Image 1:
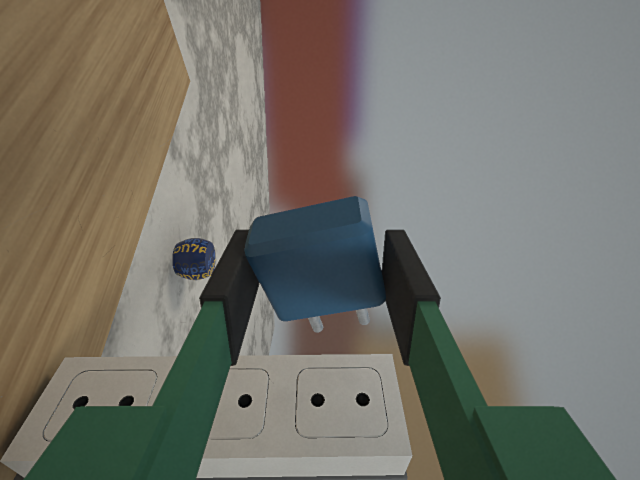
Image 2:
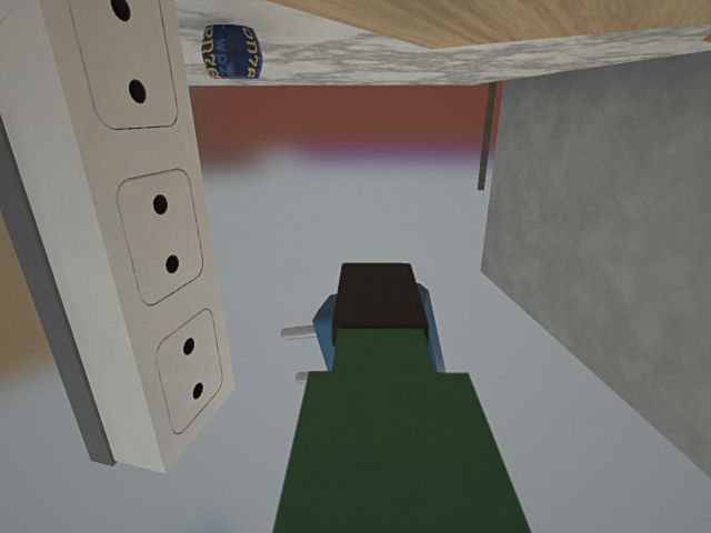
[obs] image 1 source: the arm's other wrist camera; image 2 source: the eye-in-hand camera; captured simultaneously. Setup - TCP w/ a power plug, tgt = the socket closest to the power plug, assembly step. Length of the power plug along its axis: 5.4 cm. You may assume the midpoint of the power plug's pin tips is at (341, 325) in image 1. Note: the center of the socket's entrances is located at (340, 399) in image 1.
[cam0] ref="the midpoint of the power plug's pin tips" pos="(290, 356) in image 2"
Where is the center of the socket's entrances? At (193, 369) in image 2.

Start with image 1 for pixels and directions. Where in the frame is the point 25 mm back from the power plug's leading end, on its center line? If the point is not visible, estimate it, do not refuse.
(326, 283)
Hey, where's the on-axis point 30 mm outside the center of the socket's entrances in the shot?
(343, 359)
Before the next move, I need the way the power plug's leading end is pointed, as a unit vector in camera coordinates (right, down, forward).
[0.25, 0.75, 0.62]
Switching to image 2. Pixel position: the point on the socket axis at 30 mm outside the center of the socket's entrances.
(271, 382)
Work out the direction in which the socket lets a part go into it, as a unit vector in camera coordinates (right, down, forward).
[-0.97, -0.09, 0.24]
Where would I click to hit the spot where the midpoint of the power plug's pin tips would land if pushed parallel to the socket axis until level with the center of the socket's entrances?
(218, 345)
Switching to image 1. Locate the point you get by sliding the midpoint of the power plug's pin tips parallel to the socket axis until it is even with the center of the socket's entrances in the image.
(338, 366)
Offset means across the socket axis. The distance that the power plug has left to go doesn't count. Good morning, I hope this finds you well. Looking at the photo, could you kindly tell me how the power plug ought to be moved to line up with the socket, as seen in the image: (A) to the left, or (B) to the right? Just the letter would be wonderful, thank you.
B
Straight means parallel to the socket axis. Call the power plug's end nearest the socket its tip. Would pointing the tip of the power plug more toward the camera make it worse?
No
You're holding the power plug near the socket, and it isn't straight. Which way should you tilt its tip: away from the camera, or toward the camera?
toward
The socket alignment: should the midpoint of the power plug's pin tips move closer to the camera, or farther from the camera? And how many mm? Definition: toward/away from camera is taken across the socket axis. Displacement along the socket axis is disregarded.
15.4 mm closer
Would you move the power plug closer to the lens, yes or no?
Yes
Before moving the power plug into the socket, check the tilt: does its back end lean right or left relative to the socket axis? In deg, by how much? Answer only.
14.4° left
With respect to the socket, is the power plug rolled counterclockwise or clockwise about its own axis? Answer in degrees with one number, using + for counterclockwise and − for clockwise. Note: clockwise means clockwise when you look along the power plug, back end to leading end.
-0.8
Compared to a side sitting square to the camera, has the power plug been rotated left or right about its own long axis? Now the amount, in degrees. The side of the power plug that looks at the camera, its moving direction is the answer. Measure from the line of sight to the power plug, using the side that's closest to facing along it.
13.2° left
